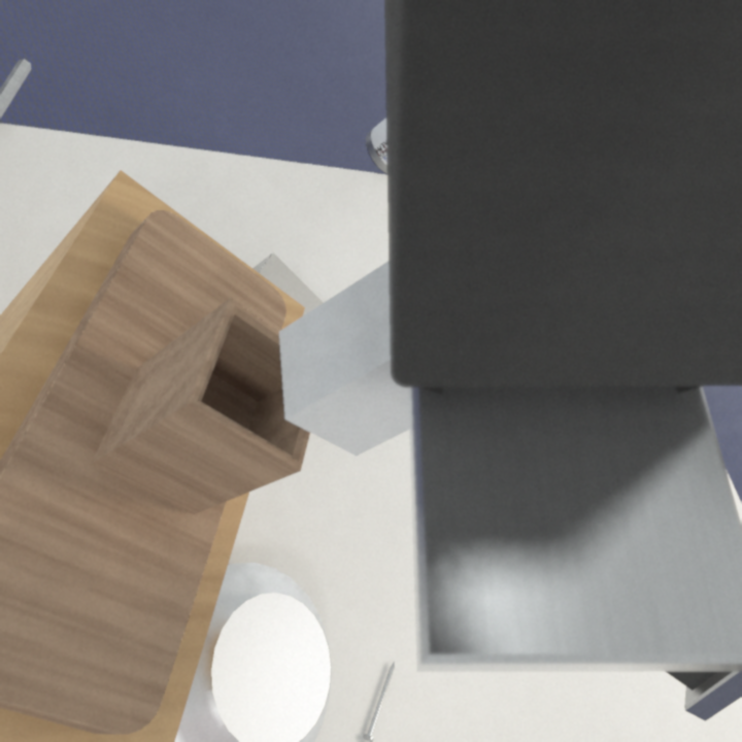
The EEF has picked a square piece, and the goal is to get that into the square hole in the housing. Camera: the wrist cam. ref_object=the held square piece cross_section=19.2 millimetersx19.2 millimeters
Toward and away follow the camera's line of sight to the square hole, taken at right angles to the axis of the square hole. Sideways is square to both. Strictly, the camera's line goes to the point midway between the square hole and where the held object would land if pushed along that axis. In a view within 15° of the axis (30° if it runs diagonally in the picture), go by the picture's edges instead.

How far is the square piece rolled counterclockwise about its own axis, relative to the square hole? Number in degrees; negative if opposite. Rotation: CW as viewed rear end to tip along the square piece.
+12

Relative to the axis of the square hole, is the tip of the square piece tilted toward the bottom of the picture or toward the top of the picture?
Down

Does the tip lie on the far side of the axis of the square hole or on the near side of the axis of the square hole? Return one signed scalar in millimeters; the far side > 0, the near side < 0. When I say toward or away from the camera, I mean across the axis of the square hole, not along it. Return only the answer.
+5

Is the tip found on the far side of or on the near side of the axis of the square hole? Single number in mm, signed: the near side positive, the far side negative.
-5

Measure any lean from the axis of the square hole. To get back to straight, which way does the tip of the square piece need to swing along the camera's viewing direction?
Away from the camera

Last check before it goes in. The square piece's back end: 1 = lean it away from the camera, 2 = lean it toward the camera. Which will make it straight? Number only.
2

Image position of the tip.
(317, 394)

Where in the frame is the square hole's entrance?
(266, 382)

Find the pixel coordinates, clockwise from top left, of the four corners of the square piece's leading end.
(279, 331), (344, 374), (356, 456), (285, 419)

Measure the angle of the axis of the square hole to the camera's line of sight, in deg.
42

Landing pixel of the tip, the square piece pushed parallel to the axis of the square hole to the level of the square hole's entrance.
(300, 403)

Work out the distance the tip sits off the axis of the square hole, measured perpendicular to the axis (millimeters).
8

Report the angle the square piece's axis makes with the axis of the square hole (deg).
15
